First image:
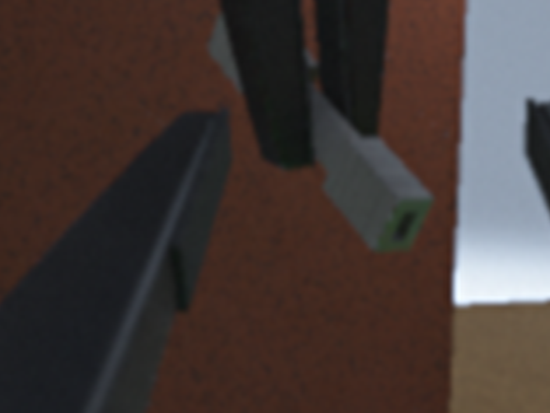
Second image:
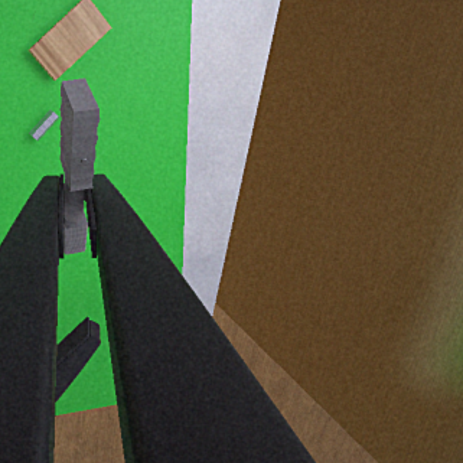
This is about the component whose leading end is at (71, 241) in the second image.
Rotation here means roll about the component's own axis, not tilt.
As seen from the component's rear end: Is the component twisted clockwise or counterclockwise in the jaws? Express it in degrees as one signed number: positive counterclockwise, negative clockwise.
12
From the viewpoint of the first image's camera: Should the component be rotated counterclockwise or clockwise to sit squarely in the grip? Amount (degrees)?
Counterclockwise, 12°
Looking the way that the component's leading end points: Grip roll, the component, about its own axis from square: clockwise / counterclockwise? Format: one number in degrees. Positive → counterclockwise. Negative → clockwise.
12
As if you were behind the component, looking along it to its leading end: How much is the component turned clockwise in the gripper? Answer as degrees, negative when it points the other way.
-12
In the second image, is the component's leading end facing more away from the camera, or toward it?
Away
